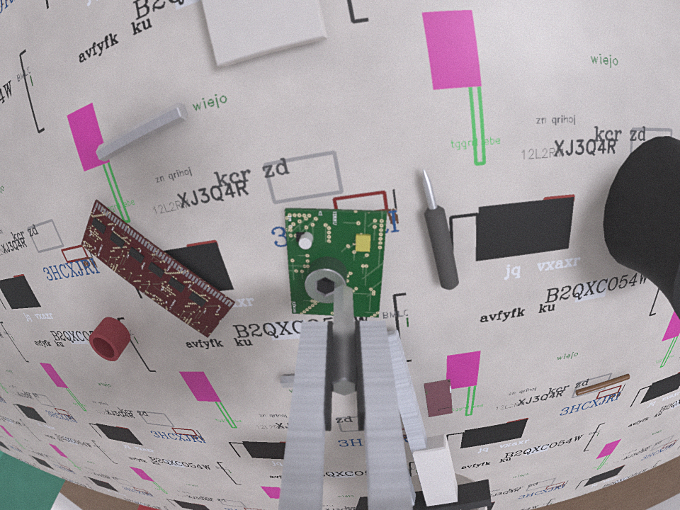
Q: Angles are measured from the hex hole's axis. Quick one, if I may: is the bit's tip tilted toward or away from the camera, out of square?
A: Away
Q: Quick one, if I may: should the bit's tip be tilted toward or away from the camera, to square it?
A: Toward
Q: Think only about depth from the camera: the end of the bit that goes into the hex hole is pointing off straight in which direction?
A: Away from the camera
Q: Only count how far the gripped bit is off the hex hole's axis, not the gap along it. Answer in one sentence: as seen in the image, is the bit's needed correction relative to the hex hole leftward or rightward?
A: Its needed correction is leftward.
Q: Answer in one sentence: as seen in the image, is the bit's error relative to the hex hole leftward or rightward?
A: Its error is rightward.
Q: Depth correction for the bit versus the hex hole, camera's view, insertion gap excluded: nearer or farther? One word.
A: farther
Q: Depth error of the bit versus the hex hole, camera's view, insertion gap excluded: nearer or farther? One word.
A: nearer
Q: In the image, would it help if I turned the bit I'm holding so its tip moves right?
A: Yes
